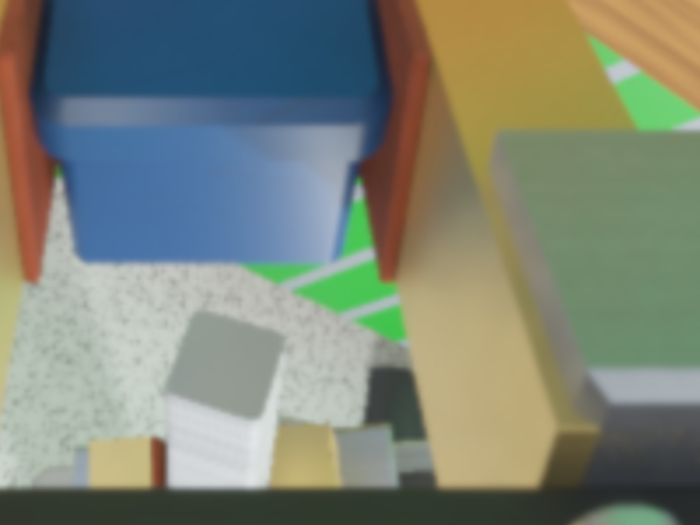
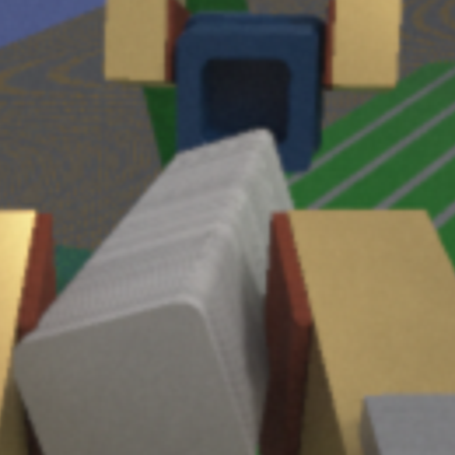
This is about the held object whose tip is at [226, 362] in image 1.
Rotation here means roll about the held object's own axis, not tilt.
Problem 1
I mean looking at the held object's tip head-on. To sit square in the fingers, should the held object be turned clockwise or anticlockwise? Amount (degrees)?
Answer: 18 degrees anticlockwise
